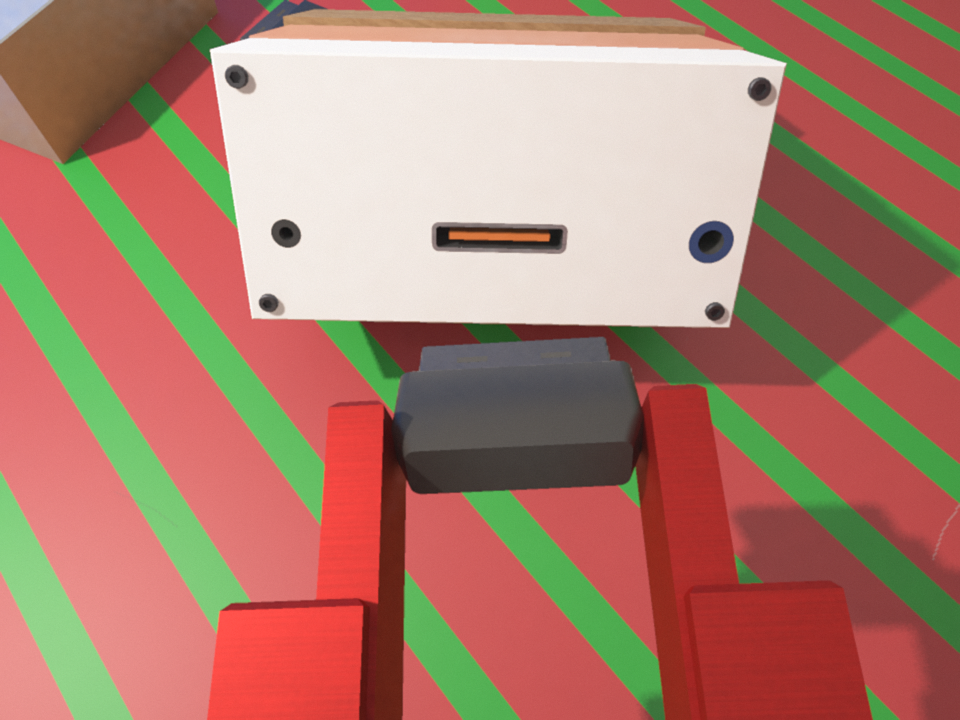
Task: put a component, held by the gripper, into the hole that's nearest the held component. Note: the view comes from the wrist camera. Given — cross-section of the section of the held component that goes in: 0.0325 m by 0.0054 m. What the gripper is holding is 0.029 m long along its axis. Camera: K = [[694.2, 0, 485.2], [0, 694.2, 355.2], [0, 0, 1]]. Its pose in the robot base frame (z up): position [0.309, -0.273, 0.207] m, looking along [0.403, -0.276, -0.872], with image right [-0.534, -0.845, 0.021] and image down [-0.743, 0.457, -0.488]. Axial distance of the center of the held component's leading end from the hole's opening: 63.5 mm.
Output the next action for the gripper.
Tilt the component's rear end 7.2 deg nearer to the camera, pivoting on its leading end. Turn it 5.5 deg clockwise, as seen from its rear end. Shift the component 1.3 mm to the left and 0.6 mm further from the camera. Then push it straight in.

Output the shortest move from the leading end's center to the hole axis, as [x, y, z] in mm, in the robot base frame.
[0.3, 1.3, -0.7]

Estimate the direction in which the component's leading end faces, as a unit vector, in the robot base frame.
[0.76, -0.50, -0.42]

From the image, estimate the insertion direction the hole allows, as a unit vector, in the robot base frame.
[0.71, -0.46, -0.53]
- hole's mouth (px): (499, 238)
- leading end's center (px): (513, 353)
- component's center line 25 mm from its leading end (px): (518, 451)
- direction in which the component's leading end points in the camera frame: [0.01, -0.59, 0.81]
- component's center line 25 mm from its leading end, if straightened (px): (520, 435)
